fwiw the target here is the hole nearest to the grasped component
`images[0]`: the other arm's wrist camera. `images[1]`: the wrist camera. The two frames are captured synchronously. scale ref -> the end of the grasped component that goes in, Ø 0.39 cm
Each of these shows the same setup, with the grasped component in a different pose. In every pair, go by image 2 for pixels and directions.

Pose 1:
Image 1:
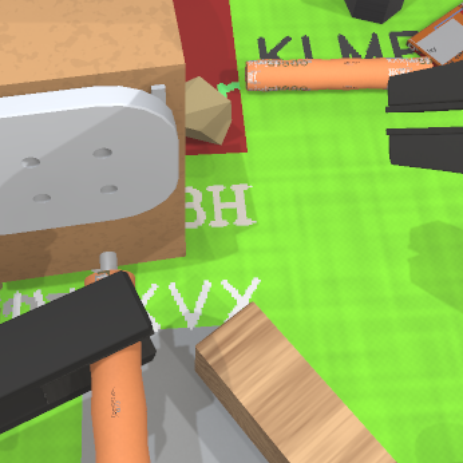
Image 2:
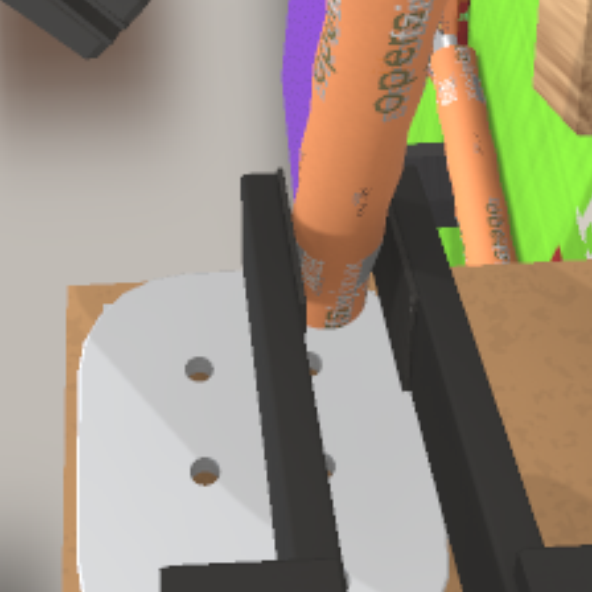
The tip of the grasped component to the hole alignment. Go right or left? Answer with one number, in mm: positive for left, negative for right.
0.5

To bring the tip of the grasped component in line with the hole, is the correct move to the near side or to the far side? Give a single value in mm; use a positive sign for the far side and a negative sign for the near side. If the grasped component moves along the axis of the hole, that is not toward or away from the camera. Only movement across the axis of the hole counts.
1.8

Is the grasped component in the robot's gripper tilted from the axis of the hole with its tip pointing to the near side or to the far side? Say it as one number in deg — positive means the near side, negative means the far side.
-1

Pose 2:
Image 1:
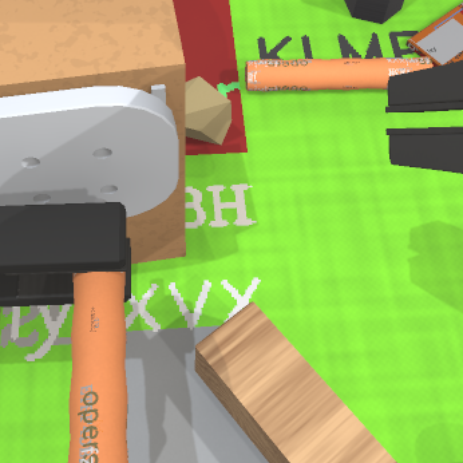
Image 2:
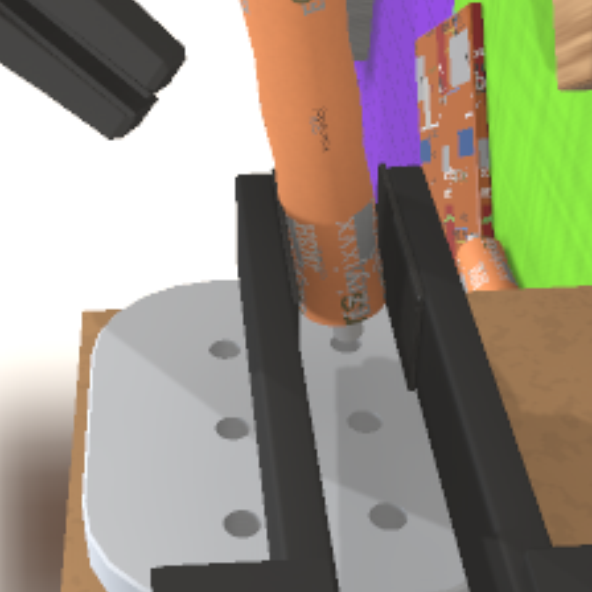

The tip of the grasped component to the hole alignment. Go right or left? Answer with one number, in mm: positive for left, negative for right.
0.3

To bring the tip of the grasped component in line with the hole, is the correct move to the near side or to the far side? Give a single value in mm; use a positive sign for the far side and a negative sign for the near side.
2.5

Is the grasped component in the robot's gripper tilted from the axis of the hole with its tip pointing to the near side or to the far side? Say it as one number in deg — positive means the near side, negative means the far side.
-6

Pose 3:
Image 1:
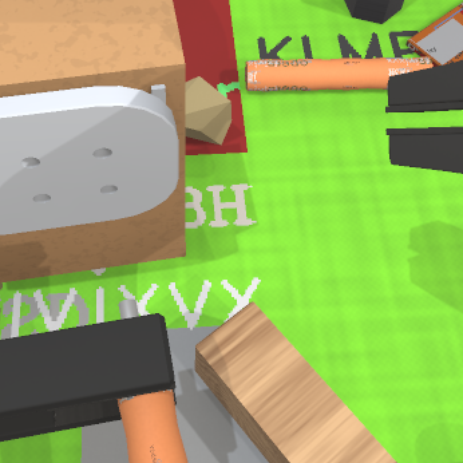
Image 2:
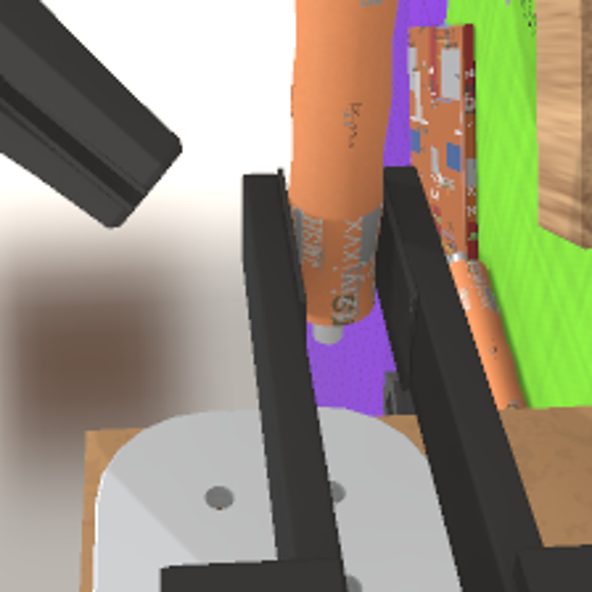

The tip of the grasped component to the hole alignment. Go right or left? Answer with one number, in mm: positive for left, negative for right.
-1.6

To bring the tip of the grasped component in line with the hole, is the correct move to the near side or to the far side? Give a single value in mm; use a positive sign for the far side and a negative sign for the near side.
-1.0

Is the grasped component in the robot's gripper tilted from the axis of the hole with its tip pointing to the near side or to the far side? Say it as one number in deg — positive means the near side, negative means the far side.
4
